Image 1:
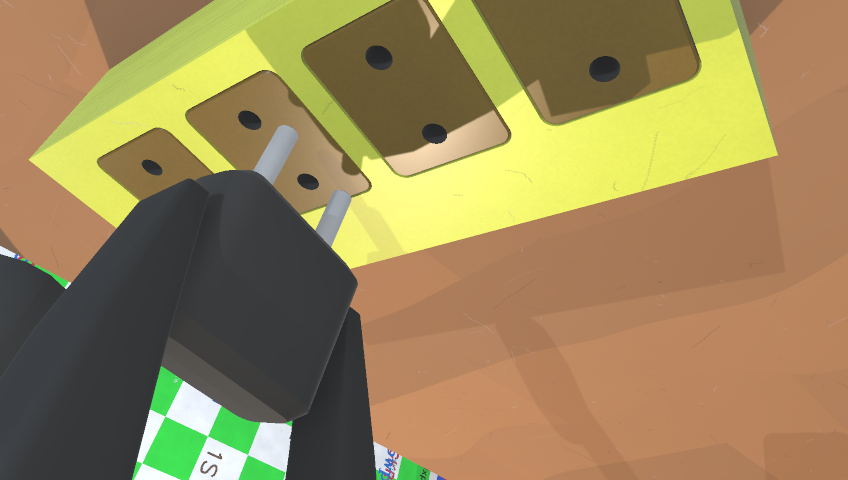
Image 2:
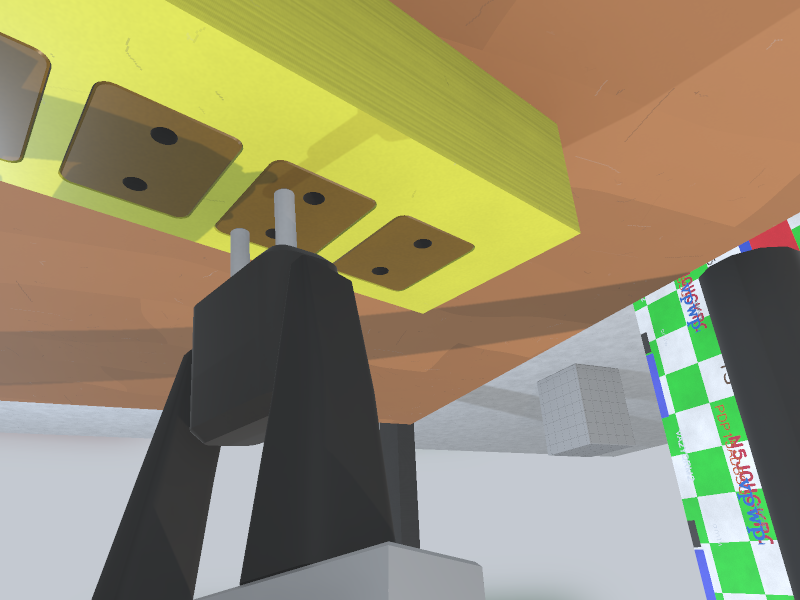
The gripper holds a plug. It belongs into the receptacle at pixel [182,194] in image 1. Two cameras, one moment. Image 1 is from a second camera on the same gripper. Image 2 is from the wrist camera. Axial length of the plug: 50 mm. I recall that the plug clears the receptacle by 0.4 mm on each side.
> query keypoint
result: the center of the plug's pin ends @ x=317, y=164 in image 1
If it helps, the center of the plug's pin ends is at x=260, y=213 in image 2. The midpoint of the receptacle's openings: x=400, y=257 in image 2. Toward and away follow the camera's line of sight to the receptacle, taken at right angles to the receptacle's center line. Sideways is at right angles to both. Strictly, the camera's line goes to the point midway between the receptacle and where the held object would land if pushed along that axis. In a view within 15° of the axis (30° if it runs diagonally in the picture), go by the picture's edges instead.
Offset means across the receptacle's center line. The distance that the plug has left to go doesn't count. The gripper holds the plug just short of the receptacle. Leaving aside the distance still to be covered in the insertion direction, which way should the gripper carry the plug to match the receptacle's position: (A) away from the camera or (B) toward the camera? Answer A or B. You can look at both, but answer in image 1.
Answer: A
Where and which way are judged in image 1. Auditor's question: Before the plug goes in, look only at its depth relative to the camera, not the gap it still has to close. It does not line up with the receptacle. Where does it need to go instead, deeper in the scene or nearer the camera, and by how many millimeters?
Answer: Deeper in the scene, 38.9 mm
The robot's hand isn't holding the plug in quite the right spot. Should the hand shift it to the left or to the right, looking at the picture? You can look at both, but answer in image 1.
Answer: It should shift it to the left.
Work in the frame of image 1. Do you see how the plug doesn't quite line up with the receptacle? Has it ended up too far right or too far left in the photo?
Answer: It's ended up too far right.
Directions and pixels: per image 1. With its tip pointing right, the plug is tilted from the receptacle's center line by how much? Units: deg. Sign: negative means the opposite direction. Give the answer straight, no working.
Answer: 1
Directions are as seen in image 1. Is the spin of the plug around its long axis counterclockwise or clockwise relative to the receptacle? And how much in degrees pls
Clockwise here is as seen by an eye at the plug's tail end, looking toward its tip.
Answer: clockwise, 4 deg
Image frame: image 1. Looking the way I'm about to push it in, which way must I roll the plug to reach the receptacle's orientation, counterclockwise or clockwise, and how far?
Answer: Counterclockwise, 4°.
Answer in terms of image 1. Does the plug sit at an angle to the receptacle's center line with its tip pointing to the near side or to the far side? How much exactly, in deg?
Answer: near side, 5 deg
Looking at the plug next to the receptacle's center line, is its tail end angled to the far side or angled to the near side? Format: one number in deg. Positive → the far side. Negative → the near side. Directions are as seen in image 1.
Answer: 5
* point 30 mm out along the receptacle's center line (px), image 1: x=120, y=291
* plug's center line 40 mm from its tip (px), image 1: x=233, y=330
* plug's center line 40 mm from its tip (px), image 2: x=265, y=382
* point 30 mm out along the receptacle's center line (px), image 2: x=405, y=357
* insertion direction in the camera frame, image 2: [-0.04, -0.90, 0.43]
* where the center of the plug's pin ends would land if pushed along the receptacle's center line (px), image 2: x=262, y=195
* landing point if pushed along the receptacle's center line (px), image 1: x=324, y=149
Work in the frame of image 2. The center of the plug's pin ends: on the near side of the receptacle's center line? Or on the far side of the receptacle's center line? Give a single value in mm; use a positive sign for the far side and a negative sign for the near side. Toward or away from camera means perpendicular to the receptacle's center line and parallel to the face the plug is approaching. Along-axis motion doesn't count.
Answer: -27.6
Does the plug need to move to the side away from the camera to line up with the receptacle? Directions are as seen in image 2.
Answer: Yes
